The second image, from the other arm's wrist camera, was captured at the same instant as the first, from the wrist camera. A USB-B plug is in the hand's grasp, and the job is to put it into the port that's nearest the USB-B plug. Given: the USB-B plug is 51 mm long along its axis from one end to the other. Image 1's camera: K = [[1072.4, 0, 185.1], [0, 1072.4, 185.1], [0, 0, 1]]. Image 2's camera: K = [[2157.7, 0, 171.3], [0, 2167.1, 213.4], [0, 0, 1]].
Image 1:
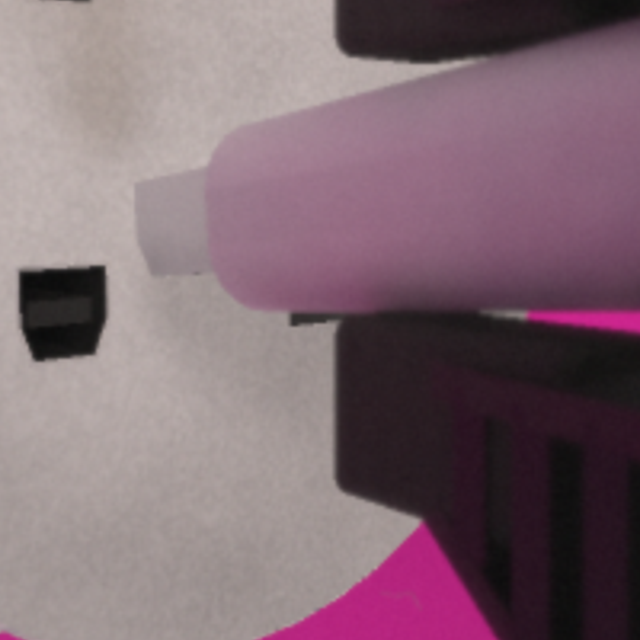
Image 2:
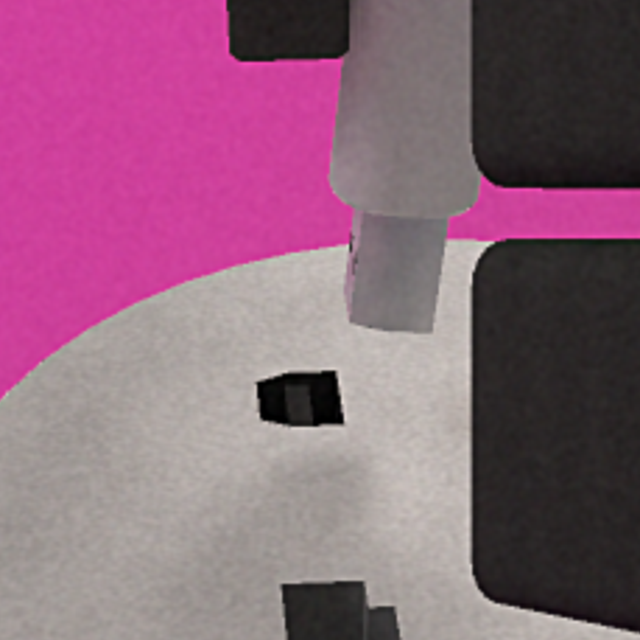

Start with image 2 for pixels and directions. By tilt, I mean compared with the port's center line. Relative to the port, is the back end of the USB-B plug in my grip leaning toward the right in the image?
Yes

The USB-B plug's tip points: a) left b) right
a

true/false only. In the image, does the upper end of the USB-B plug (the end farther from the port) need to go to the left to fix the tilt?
true

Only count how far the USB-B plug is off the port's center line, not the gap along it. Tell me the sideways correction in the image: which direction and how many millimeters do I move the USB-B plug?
Left, 7.9 mm

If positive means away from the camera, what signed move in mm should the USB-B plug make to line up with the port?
+2.9 mm

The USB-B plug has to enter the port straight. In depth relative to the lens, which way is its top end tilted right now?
Away from the lens

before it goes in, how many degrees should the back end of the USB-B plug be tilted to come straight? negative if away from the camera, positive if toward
+5°

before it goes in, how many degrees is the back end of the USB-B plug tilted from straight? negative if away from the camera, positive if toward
-5°
